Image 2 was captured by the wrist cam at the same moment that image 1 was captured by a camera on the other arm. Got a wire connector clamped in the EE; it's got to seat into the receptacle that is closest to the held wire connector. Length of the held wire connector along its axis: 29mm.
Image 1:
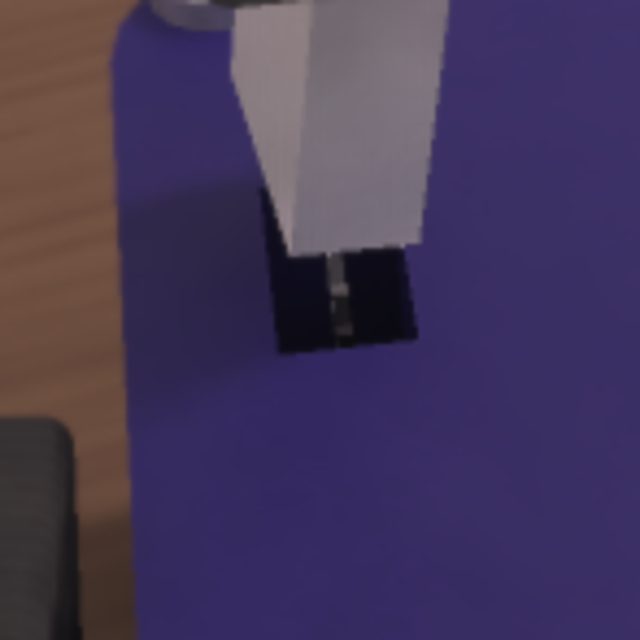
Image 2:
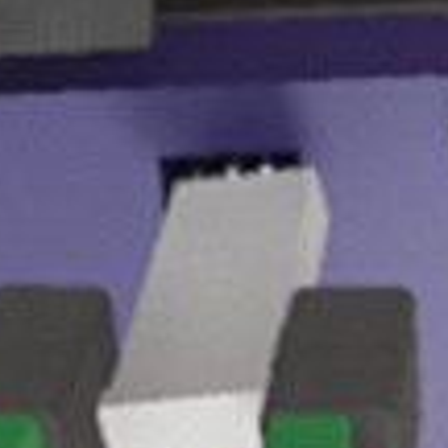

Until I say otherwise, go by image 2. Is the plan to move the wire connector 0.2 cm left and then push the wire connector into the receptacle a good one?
Not yet. Swing the wire connector's back end 6 degrees right and 9 degrees toward the camera, pivoting on its tip. Turn it 8 degrees clockwise, as seen from its back end. Then make that move, and slide it straight in.
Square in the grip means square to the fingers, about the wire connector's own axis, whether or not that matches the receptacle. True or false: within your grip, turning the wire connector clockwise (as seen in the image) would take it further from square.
False
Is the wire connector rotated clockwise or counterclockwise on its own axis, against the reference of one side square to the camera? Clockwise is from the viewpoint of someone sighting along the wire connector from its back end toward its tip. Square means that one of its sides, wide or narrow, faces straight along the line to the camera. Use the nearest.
Counterclockwise
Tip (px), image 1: [322, 161]
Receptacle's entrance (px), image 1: [336, 260]
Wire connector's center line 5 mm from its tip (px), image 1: [330, 70]
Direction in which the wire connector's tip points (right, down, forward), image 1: [-0.07, 0.71, 0.70]
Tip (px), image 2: [254, 199]
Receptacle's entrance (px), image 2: [231, 182]
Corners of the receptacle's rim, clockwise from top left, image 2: [156, 156], [300, 148], [305, 207], [163, 215]
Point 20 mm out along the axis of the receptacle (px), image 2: [219, 297]
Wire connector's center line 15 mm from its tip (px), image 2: [225, 308]
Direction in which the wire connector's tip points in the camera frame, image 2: [0.00, -0.61, 0.79]
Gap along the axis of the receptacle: 0.4 cm
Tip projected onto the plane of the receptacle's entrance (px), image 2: [255, 179]
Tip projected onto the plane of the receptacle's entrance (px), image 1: [329, 233]
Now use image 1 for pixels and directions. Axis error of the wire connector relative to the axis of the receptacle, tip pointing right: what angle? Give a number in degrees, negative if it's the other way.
-8
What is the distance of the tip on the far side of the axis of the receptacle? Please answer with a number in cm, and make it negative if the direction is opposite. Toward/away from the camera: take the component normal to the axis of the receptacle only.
+0.2
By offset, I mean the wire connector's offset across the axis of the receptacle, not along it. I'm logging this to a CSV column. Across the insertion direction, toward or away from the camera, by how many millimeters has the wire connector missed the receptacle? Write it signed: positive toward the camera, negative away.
-2
